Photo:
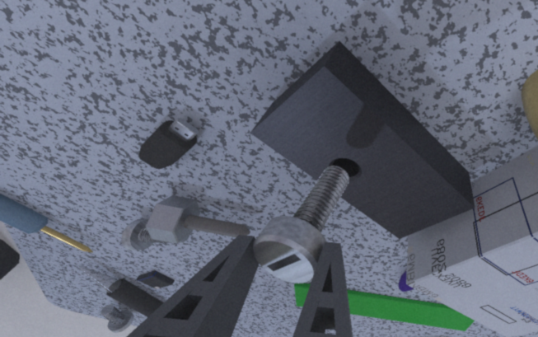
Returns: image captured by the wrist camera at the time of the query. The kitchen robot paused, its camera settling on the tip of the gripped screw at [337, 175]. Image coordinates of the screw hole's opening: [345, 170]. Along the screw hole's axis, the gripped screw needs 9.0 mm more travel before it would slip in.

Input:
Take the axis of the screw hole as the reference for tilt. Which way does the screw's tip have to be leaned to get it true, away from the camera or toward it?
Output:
Toward

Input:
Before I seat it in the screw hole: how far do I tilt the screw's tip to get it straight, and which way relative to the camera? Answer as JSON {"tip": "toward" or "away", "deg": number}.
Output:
{"tip": "toward", "deg": 4}

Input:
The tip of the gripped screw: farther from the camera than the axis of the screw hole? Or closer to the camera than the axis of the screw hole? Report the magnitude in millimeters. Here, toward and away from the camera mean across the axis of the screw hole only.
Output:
Closer, 6.8 mm

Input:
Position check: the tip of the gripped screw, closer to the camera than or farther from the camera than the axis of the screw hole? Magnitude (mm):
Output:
Closer, 6.8 mm

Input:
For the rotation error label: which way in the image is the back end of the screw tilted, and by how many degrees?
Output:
Left, 10°
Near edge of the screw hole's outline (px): [347, 160]
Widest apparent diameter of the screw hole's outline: 28 px
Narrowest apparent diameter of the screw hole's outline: 18 px
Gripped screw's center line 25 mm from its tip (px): [292, 248]
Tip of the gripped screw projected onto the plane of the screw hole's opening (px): [343, 154]
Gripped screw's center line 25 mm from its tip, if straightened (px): [311, 258]
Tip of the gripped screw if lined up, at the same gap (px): [338, 191]
